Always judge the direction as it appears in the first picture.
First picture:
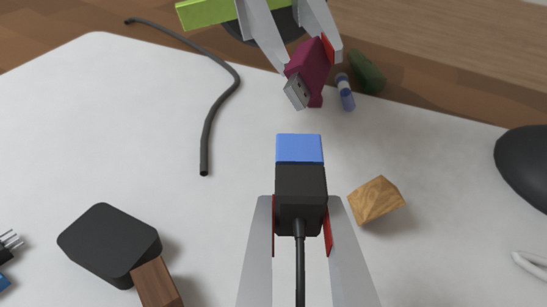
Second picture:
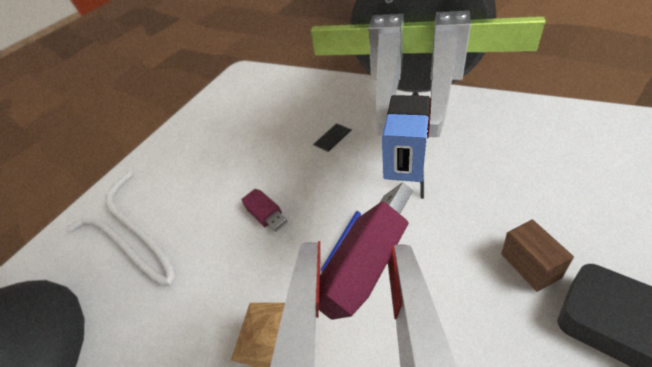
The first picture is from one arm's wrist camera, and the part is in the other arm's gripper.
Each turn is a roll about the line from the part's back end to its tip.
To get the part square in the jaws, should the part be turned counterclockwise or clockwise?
clockwise
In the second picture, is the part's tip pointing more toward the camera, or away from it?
away
